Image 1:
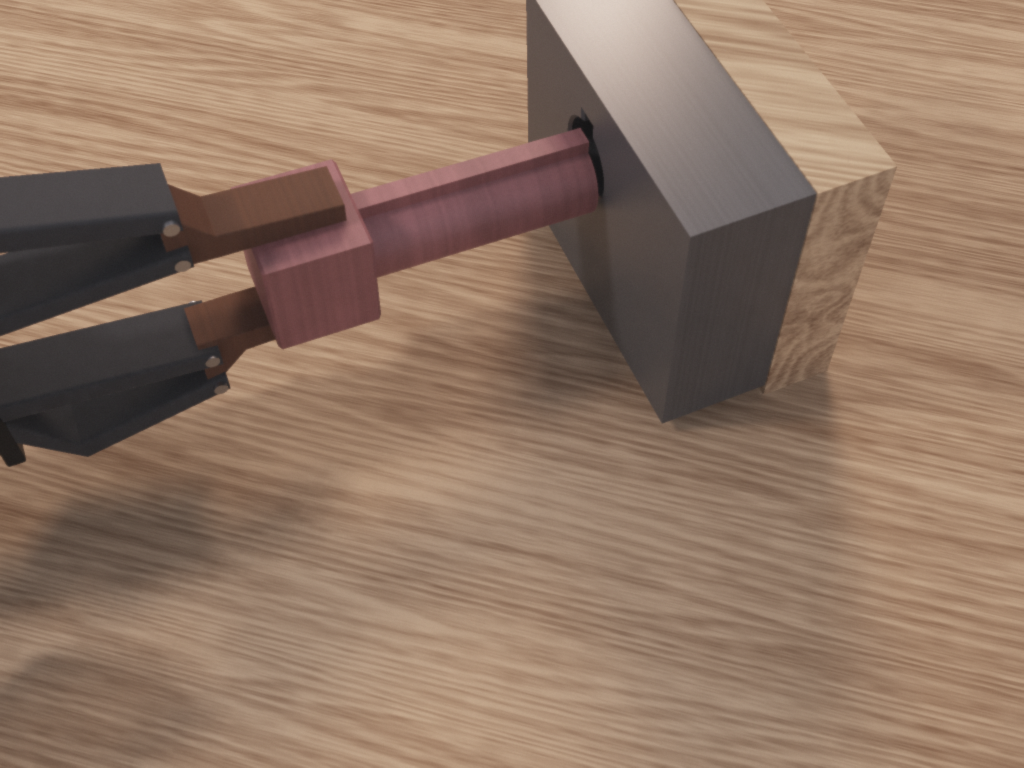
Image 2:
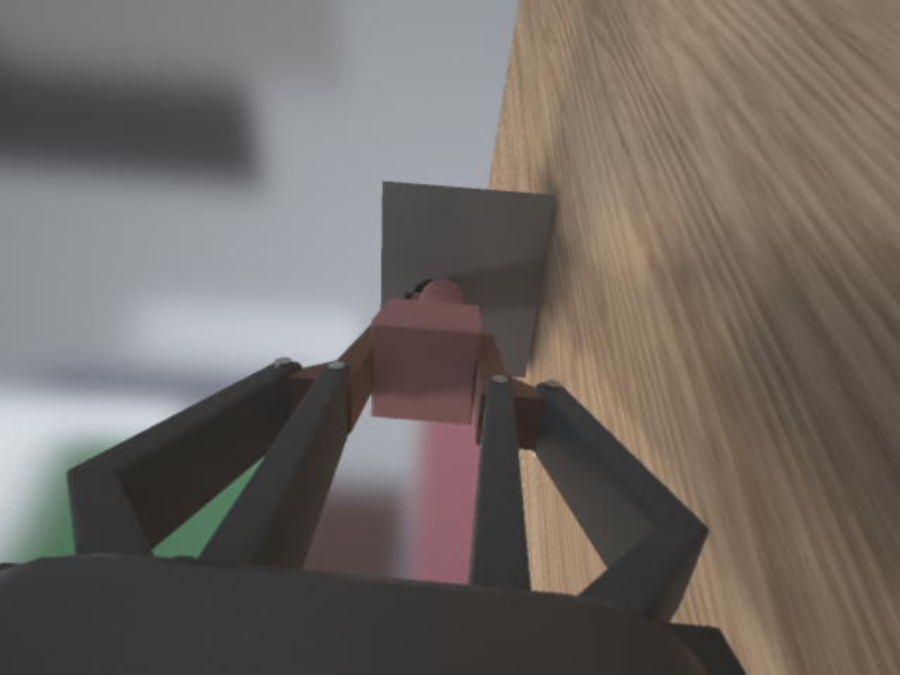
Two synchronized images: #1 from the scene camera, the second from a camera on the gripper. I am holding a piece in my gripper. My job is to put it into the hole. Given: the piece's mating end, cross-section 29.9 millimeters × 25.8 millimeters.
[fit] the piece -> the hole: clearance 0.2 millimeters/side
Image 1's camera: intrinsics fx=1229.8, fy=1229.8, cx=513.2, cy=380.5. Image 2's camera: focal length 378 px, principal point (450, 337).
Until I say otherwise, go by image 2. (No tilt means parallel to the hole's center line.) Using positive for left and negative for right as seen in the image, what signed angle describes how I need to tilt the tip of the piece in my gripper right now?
3°
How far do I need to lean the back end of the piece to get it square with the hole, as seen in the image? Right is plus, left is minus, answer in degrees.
3°
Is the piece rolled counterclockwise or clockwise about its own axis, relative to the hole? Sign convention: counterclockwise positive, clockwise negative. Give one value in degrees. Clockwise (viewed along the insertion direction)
0
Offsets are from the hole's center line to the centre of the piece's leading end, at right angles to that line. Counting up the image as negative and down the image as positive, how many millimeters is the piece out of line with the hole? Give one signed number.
-1.2 mm
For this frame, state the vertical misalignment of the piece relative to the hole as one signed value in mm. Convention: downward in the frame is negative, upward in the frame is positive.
+1.2 mm
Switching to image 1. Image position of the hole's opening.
(585, 157)
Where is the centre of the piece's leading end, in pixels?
(581, 173)
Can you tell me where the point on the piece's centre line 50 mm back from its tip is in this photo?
(436, 216)
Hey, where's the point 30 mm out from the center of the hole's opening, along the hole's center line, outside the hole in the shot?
(498, 185)
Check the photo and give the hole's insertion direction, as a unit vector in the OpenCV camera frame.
[0.92, -0.33, 0.20]
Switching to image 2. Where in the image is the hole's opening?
(433, 300)
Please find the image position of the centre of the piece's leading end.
(441, 299)
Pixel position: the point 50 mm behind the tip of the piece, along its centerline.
(435, 324)
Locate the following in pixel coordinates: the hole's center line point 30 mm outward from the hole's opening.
(432, 314)
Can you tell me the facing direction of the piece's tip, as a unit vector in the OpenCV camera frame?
[0.04, -0.33, 0.94]
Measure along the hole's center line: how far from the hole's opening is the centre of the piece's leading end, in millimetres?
2.1 mm
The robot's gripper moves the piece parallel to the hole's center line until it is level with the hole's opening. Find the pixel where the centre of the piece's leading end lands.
(441, 299)
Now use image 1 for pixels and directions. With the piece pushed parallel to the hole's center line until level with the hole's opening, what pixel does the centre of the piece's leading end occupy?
(587, 171)
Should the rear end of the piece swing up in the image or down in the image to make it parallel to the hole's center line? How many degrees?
Down, 1 degree
